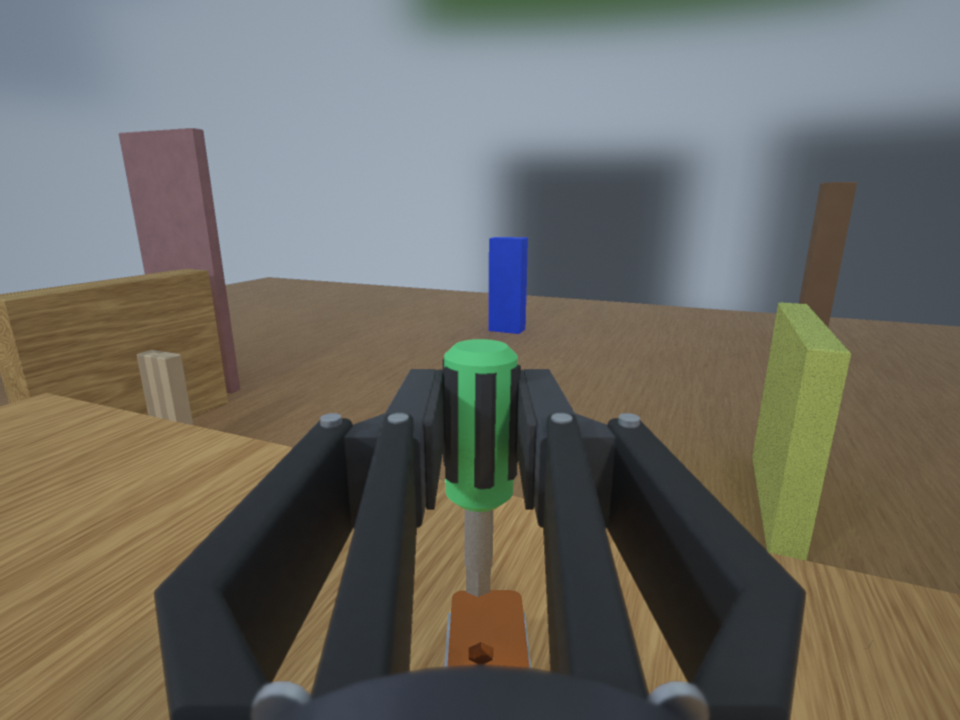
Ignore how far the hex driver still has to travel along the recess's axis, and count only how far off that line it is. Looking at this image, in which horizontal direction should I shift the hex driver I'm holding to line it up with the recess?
To the right.
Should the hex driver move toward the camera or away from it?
toward
